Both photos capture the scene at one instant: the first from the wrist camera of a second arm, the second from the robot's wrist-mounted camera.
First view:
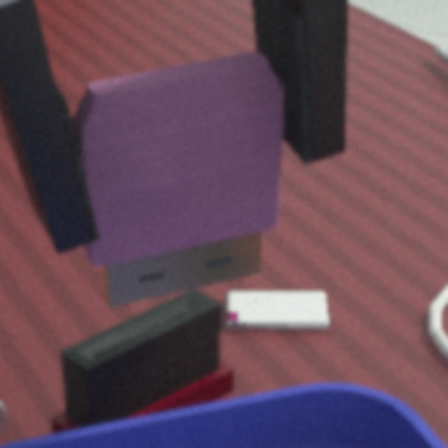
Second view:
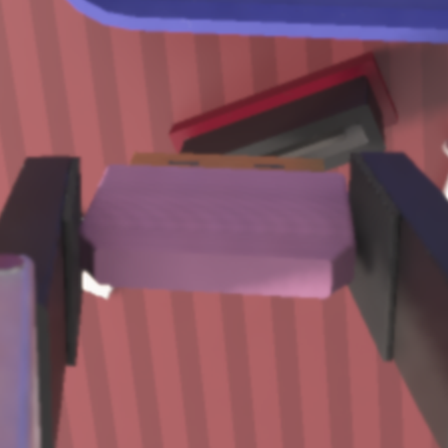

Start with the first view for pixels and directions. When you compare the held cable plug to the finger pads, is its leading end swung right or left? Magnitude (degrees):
left, 8.2°
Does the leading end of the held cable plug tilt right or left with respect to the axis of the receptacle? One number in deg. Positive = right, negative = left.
1.5
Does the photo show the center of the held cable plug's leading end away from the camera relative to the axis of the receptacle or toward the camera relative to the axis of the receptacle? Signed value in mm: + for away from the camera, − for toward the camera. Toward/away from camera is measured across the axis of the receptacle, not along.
-0.2
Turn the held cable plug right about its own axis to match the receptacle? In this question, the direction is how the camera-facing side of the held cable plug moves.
yes
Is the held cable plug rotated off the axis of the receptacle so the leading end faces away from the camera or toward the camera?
away
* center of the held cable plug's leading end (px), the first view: [182, 286]
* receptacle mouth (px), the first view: [143, 326]
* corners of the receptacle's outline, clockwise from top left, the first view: [75, 351], [192, 296], [206, 303], [89, 359]
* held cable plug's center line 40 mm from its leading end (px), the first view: [178, 96]
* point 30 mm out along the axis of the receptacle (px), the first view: [139, 192]
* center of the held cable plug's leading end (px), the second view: [227, 165]
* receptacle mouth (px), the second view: [276, 162]
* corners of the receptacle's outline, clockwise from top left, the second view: [187, 181], [359, 120], [368, 142], [197, 201]
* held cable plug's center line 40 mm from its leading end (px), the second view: [213, 260]
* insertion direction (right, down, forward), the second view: [0.18, -0.35, 0.92]
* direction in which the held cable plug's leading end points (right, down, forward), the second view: [0.13, -0.30, 0.94]
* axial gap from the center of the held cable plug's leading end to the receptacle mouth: 9.5 mm
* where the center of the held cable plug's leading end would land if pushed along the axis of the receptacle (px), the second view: [232, 145]
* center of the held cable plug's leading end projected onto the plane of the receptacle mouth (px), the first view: [182, 326]
